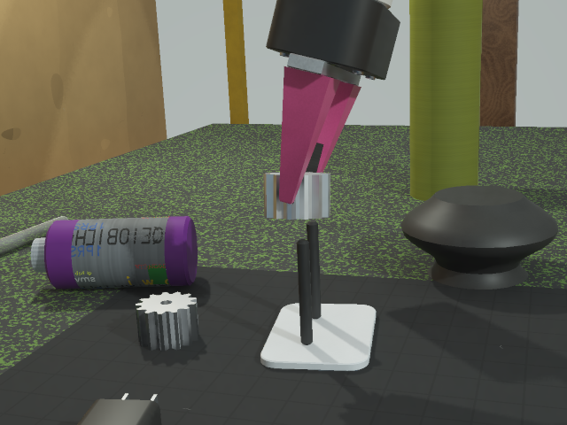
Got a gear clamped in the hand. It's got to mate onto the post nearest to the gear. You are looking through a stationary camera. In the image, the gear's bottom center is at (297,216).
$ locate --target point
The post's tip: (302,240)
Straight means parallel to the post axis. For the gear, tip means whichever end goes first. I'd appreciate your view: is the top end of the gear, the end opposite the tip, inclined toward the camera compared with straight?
No
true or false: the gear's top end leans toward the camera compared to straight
false
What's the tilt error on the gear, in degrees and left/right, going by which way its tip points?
2° left
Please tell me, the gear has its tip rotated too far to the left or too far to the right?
Too far to the left.
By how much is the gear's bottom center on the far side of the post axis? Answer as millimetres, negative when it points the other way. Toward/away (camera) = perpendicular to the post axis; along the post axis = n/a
2
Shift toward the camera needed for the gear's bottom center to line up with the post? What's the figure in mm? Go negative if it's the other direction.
2
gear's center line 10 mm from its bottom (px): (297,195)
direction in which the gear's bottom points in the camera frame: [0.00, 0.99, 0.10]
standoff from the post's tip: 12 mm
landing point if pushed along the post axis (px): (298,239)
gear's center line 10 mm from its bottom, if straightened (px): (296,196)
